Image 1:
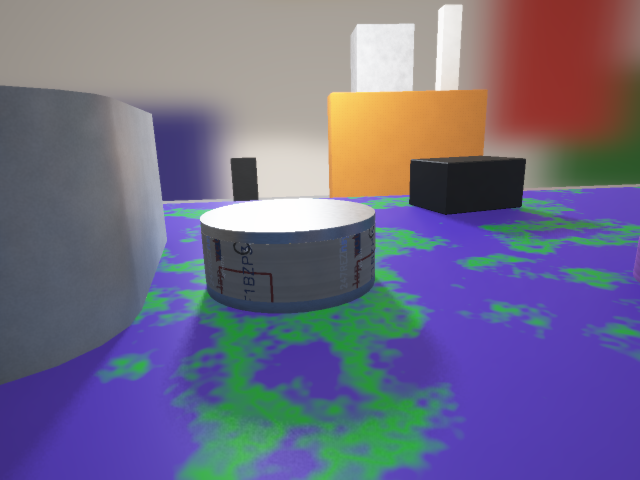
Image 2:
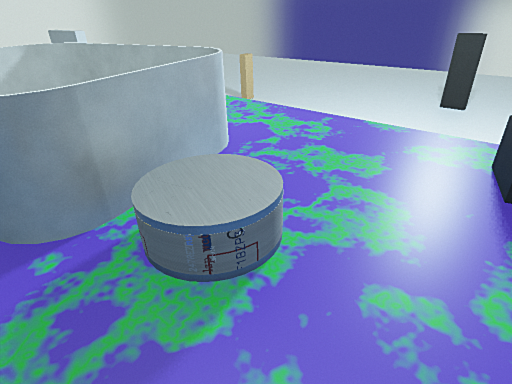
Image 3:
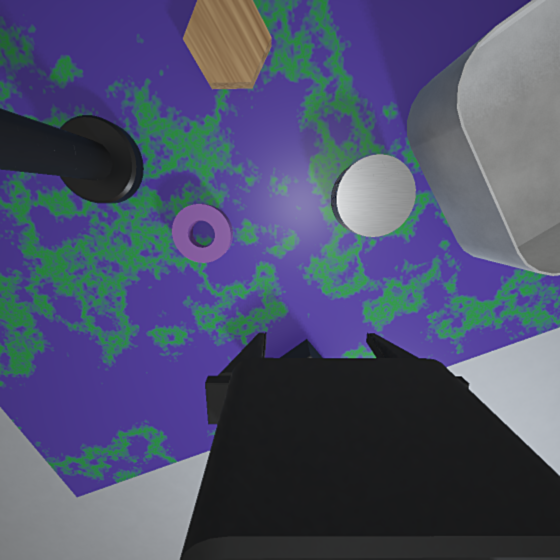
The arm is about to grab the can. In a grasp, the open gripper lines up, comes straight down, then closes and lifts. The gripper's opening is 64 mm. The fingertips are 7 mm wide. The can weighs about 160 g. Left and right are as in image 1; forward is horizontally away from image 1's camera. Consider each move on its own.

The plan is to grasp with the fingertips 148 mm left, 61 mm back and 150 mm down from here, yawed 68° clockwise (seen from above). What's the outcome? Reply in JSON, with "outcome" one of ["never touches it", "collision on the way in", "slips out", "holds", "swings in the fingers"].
{"outcome": "slips out"}

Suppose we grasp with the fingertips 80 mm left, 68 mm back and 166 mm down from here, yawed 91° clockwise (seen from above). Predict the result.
A finger hits the can on the way in.
